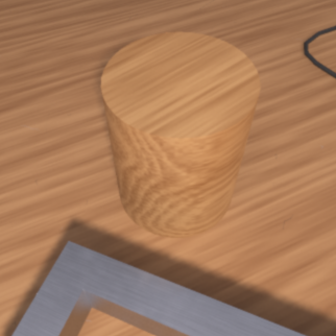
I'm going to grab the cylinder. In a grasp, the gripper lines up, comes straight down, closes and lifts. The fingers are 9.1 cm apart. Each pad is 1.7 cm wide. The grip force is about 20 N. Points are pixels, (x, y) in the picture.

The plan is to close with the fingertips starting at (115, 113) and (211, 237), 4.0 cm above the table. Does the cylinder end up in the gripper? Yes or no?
Yes
